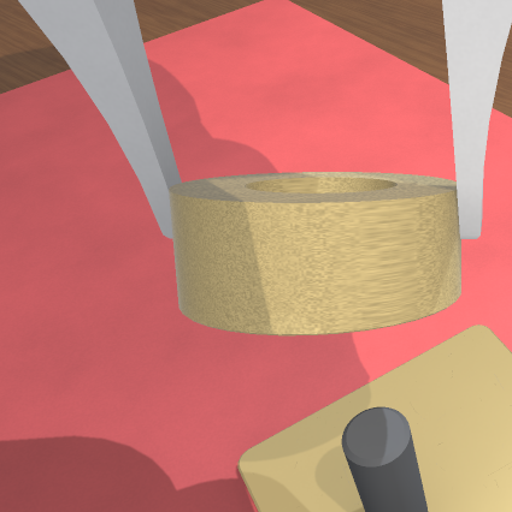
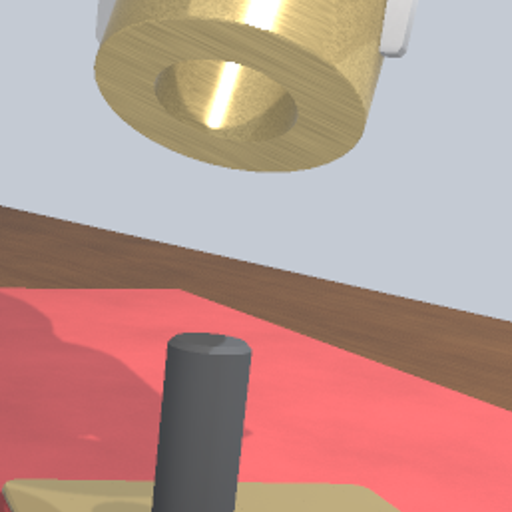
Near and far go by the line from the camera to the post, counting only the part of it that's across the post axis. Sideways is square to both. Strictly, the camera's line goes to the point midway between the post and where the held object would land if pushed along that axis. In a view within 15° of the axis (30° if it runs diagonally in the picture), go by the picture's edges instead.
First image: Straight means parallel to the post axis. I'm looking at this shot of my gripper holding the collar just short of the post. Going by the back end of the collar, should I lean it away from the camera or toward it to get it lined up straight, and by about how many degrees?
Toward the camera, 29.7°

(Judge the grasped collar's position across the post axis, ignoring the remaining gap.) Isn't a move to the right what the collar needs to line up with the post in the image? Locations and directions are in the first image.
Yes

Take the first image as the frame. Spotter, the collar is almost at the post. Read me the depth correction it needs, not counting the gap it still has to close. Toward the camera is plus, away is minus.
+4 mm

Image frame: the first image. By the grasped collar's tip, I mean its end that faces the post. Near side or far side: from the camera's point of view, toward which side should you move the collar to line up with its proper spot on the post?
Near side

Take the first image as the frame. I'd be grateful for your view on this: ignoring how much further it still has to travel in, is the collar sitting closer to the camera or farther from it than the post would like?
farther

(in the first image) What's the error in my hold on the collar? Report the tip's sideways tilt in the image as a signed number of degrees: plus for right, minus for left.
-13.0°

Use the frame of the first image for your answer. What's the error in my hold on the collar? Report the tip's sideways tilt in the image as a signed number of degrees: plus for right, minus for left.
-13.0°
